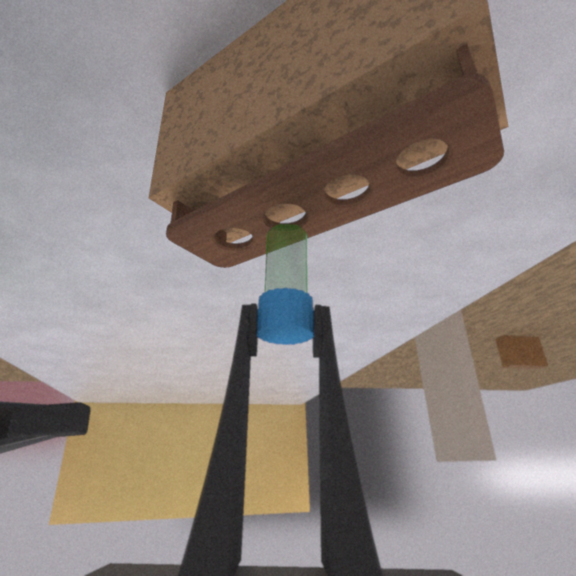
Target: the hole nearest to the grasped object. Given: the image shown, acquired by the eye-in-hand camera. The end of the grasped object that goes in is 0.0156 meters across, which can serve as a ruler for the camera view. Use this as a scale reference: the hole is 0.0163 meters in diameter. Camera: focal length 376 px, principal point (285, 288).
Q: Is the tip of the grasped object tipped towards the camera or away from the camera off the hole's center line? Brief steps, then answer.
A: Tip at (287, 234)
30 mm back along its center line: (285, 304)
If it were straight, that would be at (289, 305)
The difference has a component of 1.1 px towards the camera
At about 1.09 px/mm, that's 1.1 / 1.09 = 1.0 mm
Its tail end leans asin(1.0 / 30) = 2° that way, so its tip points away from the camera
Final answer: away
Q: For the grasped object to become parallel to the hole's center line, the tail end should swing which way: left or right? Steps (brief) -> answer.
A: Tip at (287, 234)
30 mm back along its center line: (285, 304)
If it were straight, that would be at (289, 305)
The difference has a component of 3.3 px left
At about 2.82 px/mm, that's 3.3 / 2.82 = 1.2 mm
Its tail end leans asin(1.2 / 30) = 2° that way, so its tip points right
Final answer: right
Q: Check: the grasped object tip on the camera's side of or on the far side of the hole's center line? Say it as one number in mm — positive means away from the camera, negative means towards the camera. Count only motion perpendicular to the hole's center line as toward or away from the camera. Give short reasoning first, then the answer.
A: Tip at (287, 234), hole at (285, 218)
Gap along the axis ≈ 5.7 mm
Pushed straight in, it lands at (286, 222)
Its miss has a component of 3.9 px away from the camera
Scale that way ≈ 1.5 px/mm
Offset = 3.9 / 1.5 = 2.6 mm
Final answer: 2.6
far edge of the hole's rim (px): (285, 230)
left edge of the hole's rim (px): (264, 218)
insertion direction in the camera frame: [-0.02, -0.90, 0.43]
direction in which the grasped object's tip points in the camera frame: [0.02, -0.89, 0.46]
